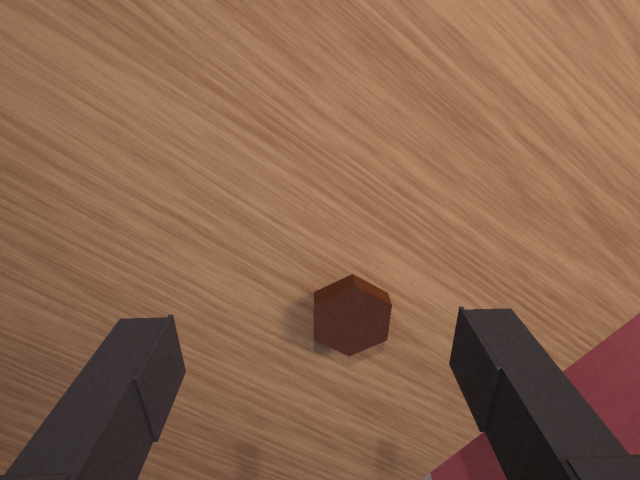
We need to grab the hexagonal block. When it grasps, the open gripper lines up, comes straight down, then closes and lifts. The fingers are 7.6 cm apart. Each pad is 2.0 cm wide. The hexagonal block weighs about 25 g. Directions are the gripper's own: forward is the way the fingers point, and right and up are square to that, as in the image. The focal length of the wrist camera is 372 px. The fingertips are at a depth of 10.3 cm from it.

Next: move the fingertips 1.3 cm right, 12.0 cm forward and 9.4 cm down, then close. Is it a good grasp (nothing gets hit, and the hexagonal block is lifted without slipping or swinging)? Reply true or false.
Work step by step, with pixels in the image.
Open fingertips: (279, 330) and (391, 327)
Their height above the table: 0.2 cm
Way in: clear.
The fingers overlap it by 1.2 cm from their tips.
Width at the pads: 4.8 cm
Once gripped, the pads press on it head-on.
Weight: about 25 g
Center of mass: (350, 316), 1.4 cm horizontally from the middle of where it's gripped
The pads can hold that.
Answer: true

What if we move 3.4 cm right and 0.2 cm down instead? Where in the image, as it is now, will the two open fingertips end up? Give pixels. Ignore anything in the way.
(302, 345) and (572, 338)

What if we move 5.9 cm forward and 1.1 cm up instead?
(221, 223) and (407, 219)

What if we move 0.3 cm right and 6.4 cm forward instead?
(233, 241) and (408, 237)

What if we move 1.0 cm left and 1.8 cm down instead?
(158, 391) and (413, 384)
